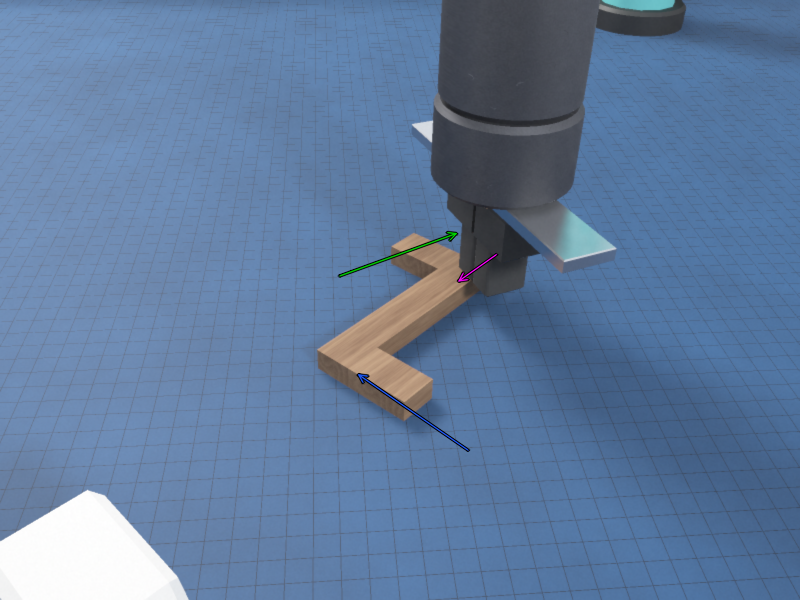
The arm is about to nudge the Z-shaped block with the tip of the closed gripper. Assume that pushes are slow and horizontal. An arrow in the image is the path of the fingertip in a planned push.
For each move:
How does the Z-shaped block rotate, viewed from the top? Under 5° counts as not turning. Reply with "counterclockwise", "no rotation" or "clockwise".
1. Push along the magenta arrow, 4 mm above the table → no rotation
